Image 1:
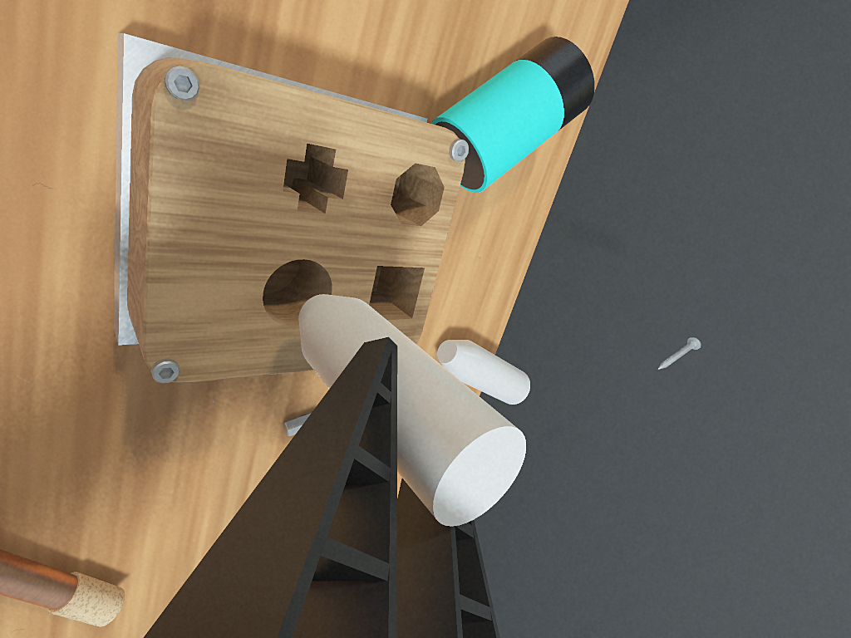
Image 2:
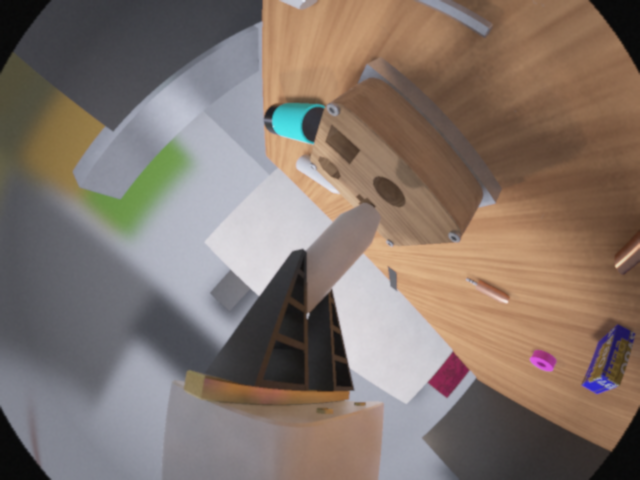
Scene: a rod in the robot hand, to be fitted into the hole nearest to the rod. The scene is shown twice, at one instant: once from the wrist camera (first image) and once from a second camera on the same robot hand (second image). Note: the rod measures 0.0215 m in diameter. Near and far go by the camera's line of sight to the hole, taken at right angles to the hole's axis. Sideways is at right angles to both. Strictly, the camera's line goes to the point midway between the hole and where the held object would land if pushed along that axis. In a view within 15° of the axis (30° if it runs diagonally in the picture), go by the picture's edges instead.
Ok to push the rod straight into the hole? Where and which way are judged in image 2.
Yes. It's lined up and straight, so slide it straight in.
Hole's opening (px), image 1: (298, 293)
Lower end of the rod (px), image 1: (319, 314)
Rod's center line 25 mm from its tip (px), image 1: (362, 357)
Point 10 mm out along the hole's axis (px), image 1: (312, 307)
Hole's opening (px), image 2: (388, 192)
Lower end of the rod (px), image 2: (371, 211)
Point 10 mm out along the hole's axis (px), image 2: (377, 204)
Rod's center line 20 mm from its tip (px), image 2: (345, 240)
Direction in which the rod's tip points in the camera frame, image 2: [0.68, -0.72, 0.15]
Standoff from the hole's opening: 0.015 m
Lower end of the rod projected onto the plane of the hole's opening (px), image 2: (388, 192)
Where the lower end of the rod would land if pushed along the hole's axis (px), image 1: (298, 293)
